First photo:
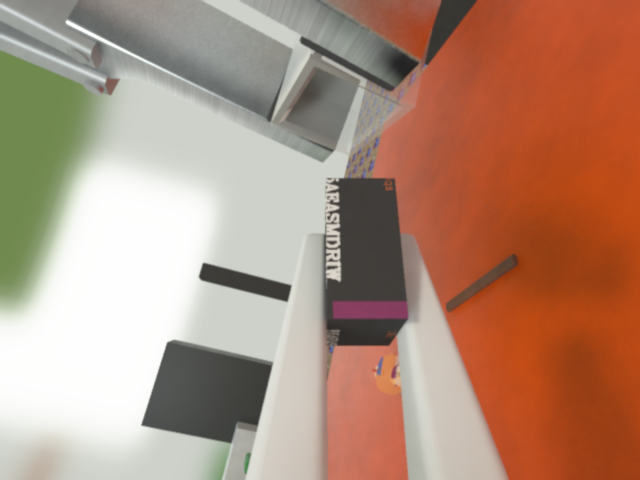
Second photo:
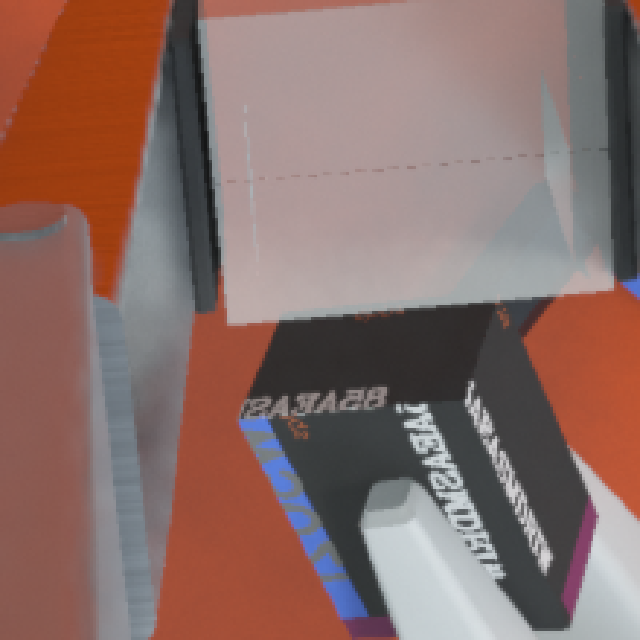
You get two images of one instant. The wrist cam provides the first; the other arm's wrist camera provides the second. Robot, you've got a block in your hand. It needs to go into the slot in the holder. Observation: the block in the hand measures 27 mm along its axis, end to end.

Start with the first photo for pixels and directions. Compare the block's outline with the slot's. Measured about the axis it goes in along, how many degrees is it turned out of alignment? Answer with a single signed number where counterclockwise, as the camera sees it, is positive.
+22 degrees
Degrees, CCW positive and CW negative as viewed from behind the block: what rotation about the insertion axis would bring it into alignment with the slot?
-22°
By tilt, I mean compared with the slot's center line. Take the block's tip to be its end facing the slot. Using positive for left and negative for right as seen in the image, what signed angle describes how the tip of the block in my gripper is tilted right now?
13°
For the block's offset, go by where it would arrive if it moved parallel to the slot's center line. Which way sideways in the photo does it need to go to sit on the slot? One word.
left
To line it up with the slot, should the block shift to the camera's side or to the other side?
the camera's side
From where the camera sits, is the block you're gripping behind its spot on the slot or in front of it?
Behind
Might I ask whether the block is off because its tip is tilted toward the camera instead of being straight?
No
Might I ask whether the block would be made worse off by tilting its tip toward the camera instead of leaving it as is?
No
